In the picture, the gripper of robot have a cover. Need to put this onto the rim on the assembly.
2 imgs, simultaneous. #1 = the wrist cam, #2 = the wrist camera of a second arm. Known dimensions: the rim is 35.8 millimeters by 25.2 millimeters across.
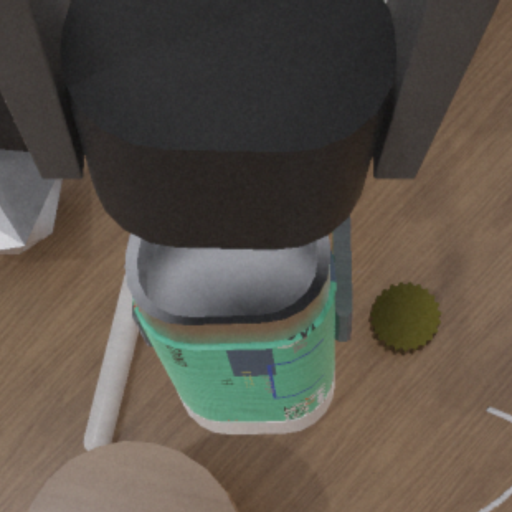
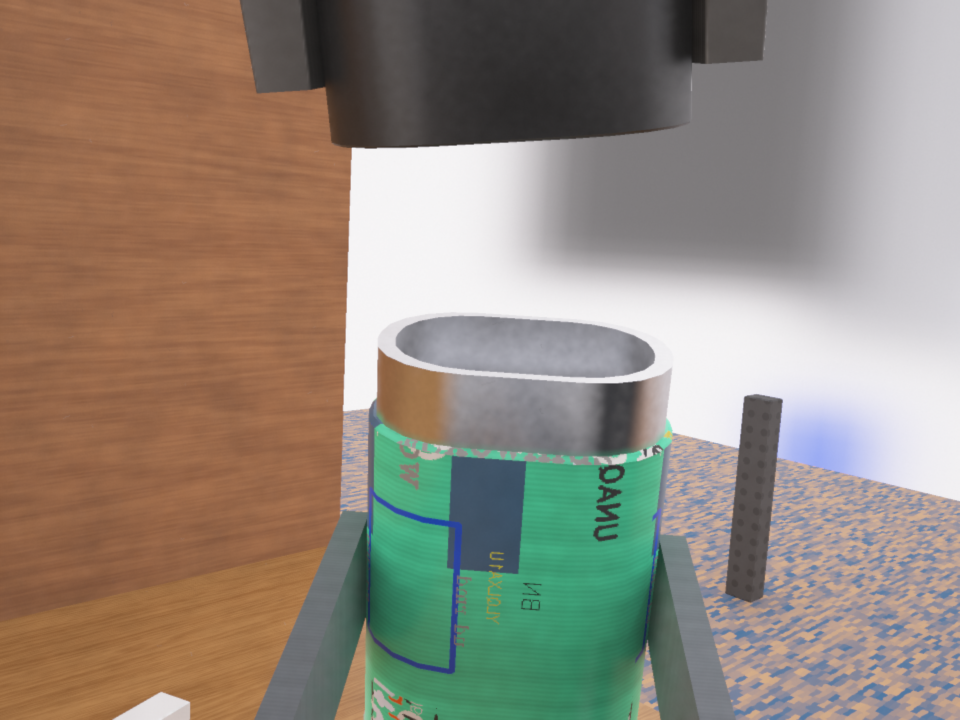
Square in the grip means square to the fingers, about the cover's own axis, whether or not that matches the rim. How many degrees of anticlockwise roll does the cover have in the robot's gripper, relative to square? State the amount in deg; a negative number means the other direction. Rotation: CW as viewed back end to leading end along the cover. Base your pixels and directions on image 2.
-2
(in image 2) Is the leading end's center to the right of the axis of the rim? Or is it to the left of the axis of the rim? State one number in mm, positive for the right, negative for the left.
-3.3
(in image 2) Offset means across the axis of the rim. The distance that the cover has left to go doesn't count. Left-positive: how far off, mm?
3.3 mm
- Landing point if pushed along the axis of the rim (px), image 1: (245, 244)
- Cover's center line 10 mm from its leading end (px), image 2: (505, 36)
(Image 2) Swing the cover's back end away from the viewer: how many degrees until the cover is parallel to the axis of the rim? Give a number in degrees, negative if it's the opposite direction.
0
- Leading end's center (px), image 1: (228, 159)
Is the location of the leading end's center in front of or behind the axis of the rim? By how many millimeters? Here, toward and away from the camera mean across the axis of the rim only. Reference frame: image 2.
2.1 mm in front
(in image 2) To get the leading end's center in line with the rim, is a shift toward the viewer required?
No
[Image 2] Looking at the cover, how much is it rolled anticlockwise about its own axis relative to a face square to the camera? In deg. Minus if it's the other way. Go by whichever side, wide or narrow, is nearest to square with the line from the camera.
-3
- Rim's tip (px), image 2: (524, 344)
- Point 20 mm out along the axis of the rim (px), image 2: (536, 178)
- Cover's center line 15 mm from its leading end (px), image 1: (228, 91)
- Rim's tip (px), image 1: (226, 256)
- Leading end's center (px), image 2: (510, 130)
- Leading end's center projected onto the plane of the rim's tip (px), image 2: (497, 347)
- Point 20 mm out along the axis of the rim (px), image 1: (211, 194)
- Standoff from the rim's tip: 25.4 mm
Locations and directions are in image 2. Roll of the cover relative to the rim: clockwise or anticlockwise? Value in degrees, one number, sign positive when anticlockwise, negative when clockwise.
-1
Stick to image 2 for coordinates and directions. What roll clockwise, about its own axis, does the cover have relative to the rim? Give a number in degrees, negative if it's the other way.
1
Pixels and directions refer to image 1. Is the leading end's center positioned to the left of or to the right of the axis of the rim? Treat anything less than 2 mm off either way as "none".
Right
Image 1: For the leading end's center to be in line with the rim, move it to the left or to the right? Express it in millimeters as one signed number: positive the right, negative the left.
-3.6
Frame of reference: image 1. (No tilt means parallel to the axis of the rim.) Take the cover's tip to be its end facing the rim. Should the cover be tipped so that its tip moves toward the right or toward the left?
Its tip should move toward the right.
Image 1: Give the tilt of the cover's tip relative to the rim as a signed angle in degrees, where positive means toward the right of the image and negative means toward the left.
-6°
